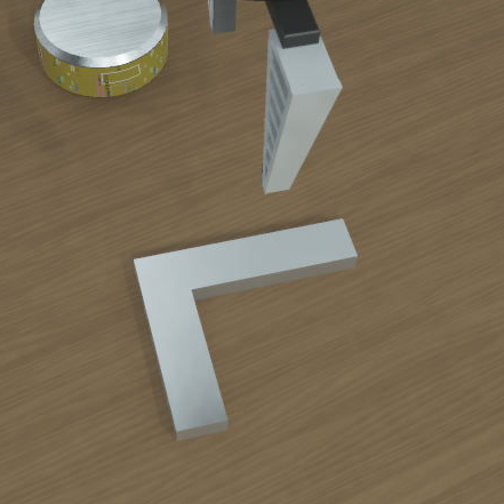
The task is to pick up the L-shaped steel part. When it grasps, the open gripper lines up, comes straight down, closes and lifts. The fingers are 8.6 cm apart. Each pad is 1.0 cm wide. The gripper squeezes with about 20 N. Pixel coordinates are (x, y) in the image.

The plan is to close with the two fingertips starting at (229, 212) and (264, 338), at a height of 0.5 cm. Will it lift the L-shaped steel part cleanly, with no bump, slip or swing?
Yes.
